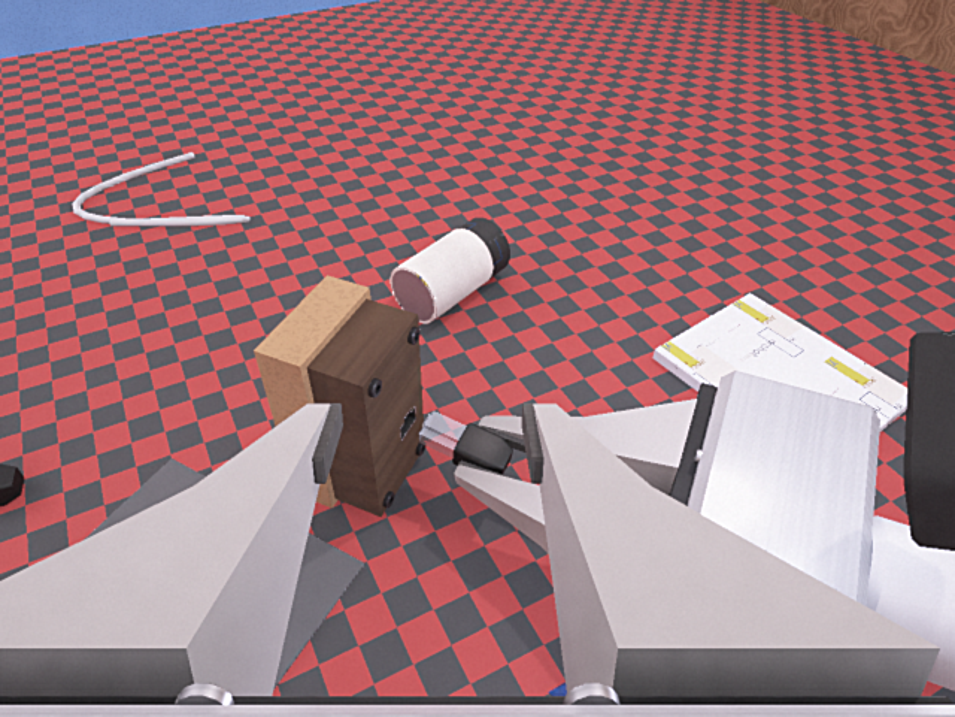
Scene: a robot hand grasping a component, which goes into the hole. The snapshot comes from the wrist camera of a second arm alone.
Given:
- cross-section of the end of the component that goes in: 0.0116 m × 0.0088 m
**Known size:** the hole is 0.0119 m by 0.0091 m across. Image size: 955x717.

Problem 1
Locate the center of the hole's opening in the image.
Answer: (408, 423)

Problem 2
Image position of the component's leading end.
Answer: (426, 426)

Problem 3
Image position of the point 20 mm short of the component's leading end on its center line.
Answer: (472, 448)

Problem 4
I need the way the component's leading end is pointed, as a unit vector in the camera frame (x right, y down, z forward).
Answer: [-0.89, -0.39, 0.23]

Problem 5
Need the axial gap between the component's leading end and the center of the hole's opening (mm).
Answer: 8

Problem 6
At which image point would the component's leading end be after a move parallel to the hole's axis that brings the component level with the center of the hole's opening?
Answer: (407, 419)

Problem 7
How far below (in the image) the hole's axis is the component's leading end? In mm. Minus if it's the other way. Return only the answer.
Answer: -1

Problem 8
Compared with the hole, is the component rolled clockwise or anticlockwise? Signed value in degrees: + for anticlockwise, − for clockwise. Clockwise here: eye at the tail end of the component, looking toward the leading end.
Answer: +7
